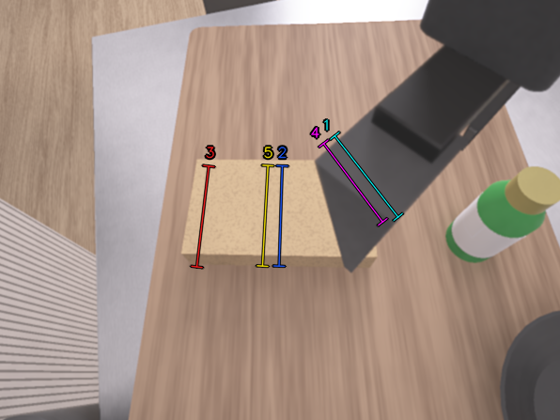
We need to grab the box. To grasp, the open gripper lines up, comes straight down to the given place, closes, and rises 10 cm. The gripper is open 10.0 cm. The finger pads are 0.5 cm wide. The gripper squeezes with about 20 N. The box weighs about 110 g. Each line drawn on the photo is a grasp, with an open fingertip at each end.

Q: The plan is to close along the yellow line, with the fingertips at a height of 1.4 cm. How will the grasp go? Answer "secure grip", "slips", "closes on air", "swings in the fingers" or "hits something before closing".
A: secure grip
